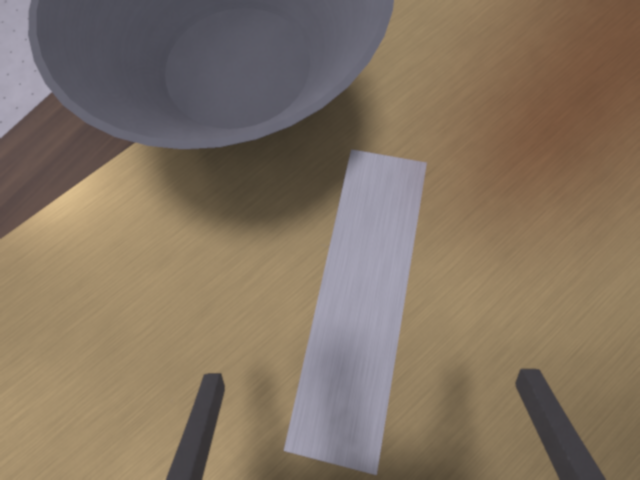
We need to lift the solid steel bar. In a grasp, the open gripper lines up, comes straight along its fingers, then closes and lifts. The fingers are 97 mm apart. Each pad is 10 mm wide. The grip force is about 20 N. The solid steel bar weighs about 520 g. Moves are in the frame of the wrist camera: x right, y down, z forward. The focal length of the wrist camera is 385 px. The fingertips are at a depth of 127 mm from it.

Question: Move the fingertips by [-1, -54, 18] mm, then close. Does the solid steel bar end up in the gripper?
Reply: No

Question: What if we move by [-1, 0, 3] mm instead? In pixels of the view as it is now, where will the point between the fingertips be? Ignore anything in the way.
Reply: [363, 375]

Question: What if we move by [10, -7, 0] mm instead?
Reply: [397, 357]

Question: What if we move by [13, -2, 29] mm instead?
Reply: [391, 346]

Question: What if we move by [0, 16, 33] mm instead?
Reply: [358, 389]

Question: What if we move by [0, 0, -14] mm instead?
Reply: [375, 395]

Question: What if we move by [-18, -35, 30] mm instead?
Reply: [314, 266]
